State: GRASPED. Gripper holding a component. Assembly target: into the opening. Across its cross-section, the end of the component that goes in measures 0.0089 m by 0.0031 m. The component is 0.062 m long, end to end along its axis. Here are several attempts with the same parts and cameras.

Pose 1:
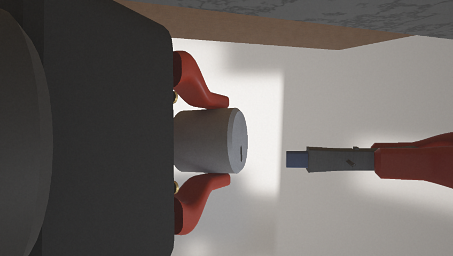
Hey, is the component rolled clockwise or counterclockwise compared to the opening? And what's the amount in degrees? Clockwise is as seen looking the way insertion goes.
11.7° counterclockwise

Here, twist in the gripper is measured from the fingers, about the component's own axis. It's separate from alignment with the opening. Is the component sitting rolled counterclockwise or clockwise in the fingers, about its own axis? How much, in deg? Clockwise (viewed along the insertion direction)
4.9° counterclockwise

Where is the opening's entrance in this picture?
(241, 153)

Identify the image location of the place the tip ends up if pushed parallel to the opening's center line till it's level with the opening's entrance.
(240, 158)

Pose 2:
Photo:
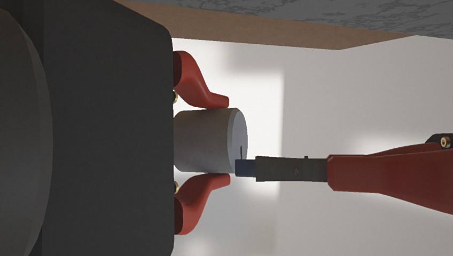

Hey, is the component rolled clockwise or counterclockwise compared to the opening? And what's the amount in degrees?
0.0°

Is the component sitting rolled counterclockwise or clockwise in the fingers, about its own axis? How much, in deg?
0.0°

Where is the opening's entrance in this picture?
(241, 153)

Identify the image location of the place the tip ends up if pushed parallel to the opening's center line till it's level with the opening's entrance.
(235, 167)

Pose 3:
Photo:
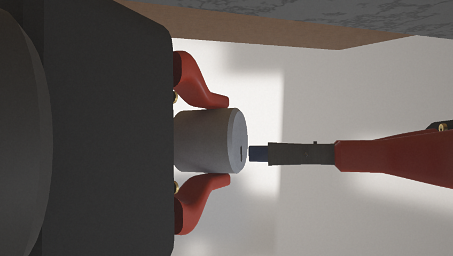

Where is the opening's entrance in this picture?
(241, 153)

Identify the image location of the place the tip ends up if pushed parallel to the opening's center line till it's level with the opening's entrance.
(241, 153)

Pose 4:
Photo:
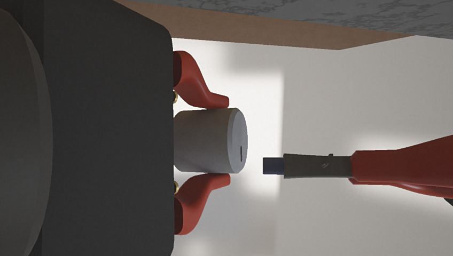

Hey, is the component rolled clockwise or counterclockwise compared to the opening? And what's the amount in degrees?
15.1° clockwise

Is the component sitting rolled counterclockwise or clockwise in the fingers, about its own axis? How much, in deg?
0.1° counterclockwise

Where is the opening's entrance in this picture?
(241, 153)

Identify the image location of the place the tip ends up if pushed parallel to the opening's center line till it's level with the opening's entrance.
(239, 165)

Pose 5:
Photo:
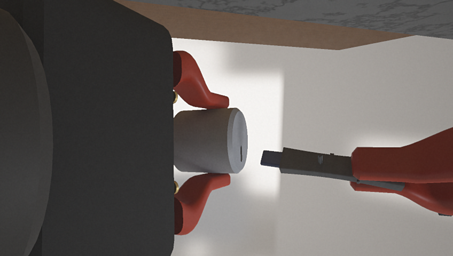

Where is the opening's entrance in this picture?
(241, 153)

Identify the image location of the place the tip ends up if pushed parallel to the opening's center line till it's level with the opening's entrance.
(241, 157)
